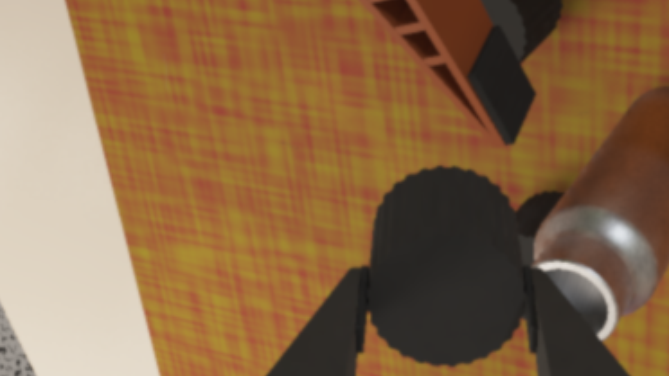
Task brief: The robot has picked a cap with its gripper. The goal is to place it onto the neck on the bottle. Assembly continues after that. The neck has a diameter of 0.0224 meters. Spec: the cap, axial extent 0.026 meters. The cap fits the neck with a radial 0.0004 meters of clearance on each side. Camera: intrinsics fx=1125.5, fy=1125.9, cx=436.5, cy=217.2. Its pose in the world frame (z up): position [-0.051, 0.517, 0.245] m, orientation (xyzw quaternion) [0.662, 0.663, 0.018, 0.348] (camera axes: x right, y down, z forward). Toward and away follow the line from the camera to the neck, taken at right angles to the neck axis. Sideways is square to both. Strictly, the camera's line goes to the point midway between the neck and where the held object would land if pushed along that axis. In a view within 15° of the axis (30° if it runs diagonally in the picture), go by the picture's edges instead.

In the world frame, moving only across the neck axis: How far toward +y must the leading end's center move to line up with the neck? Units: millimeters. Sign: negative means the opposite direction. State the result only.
19.1
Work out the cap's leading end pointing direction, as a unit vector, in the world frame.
[-0.01, -0.44, -0.90]
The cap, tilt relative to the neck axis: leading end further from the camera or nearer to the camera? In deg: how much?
16° further
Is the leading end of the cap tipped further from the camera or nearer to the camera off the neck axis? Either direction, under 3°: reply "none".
further
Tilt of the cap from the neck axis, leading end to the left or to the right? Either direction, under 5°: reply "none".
left
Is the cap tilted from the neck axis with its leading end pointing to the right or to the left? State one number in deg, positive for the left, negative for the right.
21
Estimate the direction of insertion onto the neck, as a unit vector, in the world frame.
[0.00, 0.00, -1.00]
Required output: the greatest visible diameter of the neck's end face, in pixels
100
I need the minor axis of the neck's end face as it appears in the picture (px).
75
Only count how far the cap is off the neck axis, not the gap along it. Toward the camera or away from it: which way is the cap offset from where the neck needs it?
Toward
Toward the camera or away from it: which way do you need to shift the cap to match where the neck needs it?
Away
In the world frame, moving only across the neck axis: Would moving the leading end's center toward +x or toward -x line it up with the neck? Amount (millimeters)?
24.5 mm +x
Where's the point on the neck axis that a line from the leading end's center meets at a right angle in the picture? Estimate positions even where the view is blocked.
(542, 344)
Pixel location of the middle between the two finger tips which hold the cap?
(445, 277)
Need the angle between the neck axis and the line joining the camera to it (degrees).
40
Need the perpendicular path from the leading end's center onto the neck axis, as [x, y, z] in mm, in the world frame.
[24.5, 19.1, 0.0]
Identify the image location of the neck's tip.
(567, 304)
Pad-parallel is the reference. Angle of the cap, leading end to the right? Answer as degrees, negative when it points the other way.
0
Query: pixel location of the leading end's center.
(445, 229)
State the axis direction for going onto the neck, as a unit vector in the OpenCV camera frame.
[0.44, -0.49, 0.76]
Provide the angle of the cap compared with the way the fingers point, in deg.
0
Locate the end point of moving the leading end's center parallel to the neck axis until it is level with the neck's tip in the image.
(475, 195)
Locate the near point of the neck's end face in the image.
(592, 274)
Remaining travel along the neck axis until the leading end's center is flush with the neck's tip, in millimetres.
14.9 mm
